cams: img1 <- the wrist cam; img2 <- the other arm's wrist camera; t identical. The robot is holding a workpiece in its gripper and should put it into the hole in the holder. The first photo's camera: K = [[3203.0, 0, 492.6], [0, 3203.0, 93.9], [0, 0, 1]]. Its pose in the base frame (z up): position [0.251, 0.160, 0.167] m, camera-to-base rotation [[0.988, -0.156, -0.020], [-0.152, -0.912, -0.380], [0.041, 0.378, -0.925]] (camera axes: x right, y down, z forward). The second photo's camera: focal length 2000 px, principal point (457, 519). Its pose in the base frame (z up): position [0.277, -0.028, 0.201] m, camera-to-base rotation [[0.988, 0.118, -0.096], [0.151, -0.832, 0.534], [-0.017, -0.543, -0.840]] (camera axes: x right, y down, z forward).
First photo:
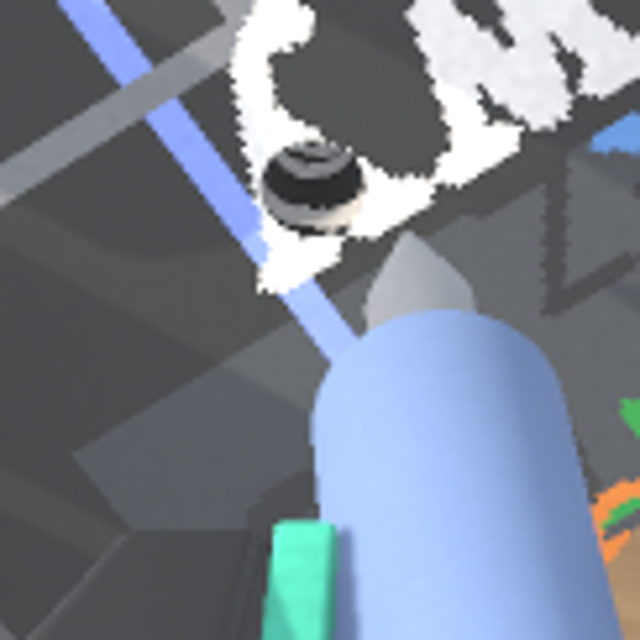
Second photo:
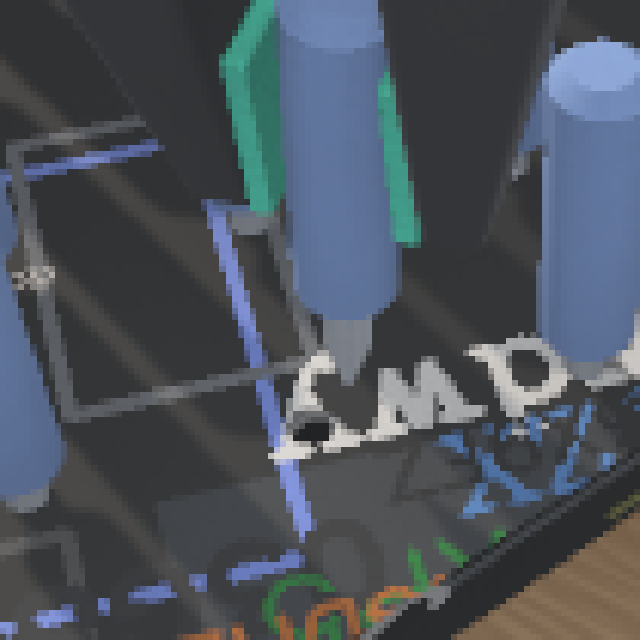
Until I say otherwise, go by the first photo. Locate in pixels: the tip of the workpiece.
(408, 238)
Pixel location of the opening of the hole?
(313, 188)
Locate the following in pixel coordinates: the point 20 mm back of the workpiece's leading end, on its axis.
(442, 444)
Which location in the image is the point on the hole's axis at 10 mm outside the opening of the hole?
(310, 274)
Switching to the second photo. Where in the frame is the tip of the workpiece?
(348, 383)
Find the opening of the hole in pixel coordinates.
(311, 425)
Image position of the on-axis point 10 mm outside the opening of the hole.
(303, 371)
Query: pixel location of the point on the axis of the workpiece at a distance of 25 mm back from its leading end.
(345, 235)
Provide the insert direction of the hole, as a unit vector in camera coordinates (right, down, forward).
[0.02, 0.54, 0.84]
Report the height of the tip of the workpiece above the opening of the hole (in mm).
8.4
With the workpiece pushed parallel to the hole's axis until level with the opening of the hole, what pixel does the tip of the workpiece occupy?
(353, 428)
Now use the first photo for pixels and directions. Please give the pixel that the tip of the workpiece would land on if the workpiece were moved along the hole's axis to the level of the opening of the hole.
(405, 168)
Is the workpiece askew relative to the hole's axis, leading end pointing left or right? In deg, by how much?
3° left
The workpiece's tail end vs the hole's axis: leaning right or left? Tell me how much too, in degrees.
3° right
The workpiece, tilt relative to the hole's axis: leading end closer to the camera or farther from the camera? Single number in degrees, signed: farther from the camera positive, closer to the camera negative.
-1
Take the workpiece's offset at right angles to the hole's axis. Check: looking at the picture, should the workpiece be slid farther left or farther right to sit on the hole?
Farther left
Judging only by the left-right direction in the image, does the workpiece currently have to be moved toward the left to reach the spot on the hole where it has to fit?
Yes
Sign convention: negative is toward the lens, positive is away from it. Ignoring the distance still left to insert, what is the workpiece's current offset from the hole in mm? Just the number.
-1.1
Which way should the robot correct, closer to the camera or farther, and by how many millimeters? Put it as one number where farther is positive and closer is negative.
+1.1 mm
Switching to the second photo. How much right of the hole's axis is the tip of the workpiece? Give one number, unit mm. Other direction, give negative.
4.6
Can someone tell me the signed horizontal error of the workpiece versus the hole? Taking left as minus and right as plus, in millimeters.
+4.6 mm
